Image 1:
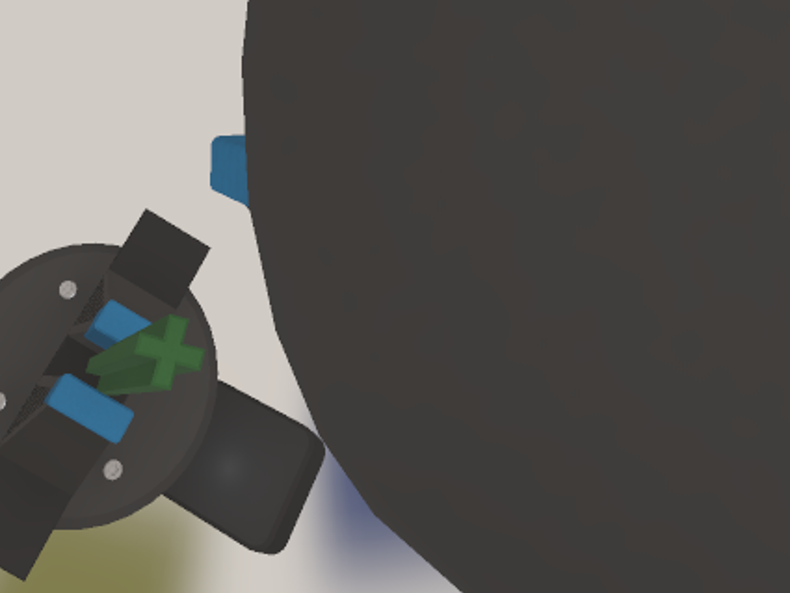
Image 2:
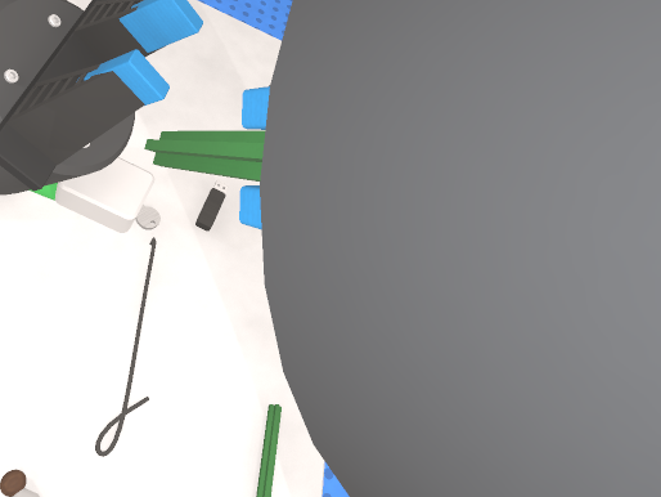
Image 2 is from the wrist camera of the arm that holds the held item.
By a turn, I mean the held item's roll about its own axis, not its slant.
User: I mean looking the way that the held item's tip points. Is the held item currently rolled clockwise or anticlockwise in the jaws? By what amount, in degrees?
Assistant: 15° clockwise

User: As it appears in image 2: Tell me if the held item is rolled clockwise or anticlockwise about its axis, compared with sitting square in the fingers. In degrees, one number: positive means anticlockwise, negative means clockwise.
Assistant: -15
